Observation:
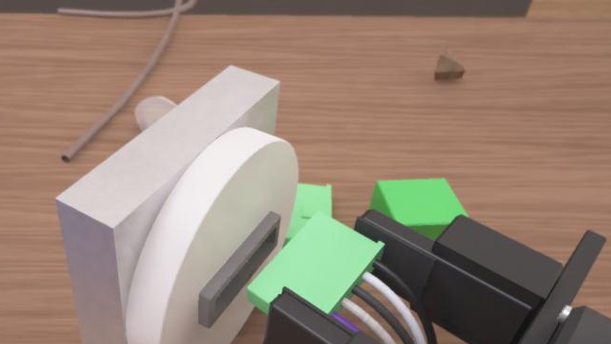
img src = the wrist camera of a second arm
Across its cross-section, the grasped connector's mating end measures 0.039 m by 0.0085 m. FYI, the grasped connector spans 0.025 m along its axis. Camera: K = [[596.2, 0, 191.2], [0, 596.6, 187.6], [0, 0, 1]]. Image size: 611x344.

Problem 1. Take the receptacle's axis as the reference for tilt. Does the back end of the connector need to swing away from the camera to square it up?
Yes

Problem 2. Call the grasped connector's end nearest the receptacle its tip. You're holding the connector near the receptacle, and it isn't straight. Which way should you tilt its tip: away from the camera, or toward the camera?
toward

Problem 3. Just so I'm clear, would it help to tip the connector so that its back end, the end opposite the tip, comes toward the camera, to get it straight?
No

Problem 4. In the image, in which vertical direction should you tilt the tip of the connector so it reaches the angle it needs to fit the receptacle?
Down

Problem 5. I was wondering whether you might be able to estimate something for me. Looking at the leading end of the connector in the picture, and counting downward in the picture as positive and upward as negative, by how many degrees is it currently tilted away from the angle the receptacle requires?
-7°

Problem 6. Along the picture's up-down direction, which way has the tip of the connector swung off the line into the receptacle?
Upward

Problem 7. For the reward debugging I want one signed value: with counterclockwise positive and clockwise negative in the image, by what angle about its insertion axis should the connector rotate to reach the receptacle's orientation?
-12°

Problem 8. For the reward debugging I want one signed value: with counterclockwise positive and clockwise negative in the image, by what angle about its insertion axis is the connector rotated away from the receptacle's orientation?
12°

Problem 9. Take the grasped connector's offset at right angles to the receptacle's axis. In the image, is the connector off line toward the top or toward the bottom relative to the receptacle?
Toward the top

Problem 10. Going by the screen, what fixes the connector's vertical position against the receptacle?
Bring it lower

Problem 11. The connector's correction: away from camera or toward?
Toward the camera.

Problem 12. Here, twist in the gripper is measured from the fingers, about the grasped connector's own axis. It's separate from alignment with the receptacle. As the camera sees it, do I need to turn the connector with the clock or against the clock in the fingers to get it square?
with

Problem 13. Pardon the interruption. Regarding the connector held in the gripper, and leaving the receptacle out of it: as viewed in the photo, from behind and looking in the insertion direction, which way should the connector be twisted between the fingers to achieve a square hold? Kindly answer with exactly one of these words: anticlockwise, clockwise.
clockwise

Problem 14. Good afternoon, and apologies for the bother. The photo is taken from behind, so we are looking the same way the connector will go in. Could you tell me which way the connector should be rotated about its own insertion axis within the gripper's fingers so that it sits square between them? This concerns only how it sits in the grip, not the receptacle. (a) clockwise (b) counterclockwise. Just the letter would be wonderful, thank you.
a
